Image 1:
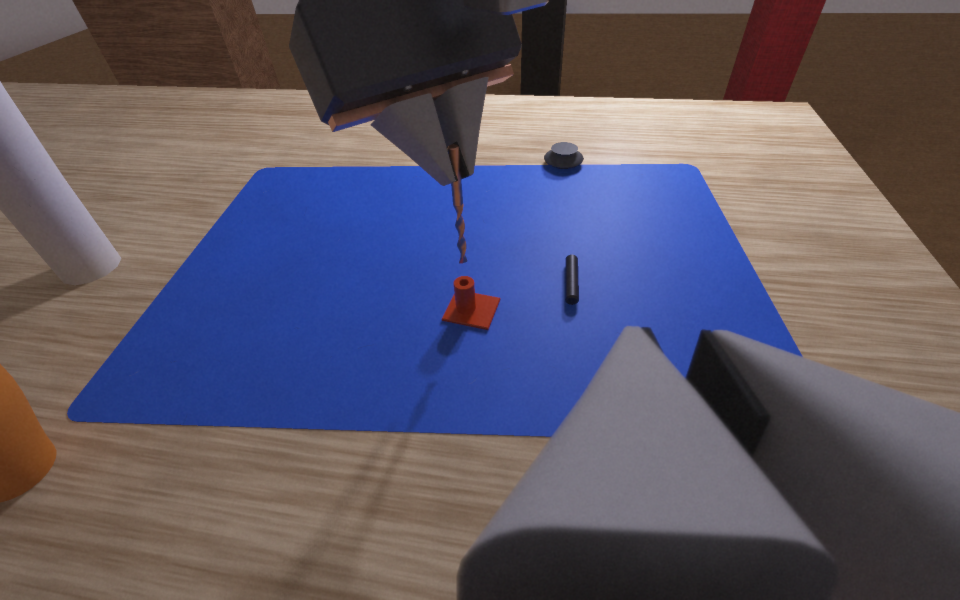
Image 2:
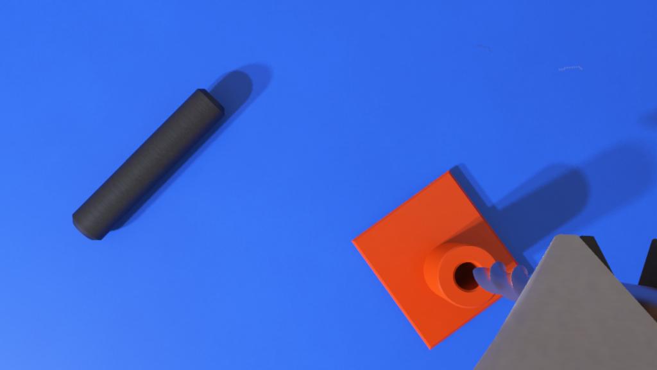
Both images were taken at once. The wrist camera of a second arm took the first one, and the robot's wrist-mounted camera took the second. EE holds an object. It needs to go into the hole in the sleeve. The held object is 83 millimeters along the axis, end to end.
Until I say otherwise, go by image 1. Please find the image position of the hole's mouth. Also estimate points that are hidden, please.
[463, 282]
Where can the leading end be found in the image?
[463, 261]
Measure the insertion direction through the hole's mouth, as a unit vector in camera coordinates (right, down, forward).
[0.04, 0.72, 0.69]
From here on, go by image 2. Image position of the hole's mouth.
[469, 276]
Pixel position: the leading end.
[487, 274]
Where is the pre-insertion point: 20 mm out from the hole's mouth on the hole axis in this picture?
[487, 282]
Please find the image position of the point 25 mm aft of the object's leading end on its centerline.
[519, 283]
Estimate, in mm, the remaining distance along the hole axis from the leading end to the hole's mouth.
20 mm
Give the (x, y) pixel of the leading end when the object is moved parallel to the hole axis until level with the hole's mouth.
[469, 269]
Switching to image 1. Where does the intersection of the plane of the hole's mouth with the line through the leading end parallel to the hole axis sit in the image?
[464, 283]
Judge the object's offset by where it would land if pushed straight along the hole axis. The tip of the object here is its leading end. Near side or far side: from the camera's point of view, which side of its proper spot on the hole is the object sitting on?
Near side
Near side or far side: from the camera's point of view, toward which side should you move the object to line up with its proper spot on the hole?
Far side
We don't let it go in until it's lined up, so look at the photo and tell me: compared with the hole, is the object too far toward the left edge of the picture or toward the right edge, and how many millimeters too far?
Toward the right edge, 1 mm
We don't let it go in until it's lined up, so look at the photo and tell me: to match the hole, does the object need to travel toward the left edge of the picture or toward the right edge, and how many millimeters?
Toward the left edge, 1 mm
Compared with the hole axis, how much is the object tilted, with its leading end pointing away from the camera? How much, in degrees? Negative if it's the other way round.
0
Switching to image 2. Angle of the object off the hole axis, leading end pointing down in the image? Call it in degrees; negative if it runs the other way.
0
